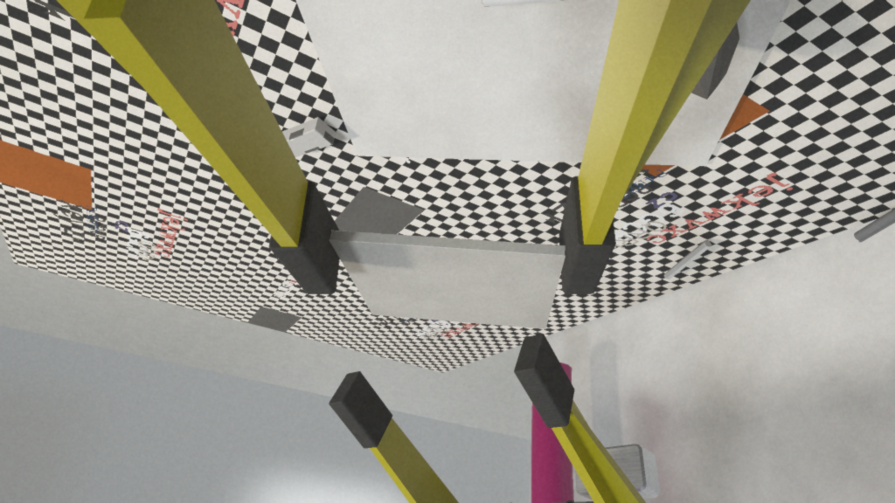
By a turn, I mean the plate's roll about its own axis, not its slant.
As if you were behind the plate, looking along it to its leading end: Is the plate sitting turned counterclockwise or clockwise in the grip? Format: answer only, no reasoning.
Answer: clockwise
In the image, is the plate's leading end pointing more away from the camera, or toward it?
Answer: away
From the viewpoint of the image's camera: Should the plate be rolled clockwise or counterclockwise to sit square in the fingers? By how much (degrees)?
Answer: counterclockwise, 5°
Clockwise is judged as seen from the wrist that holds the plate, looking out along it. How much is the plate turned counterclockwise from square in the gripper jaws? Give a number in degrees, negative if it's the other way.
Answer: -5
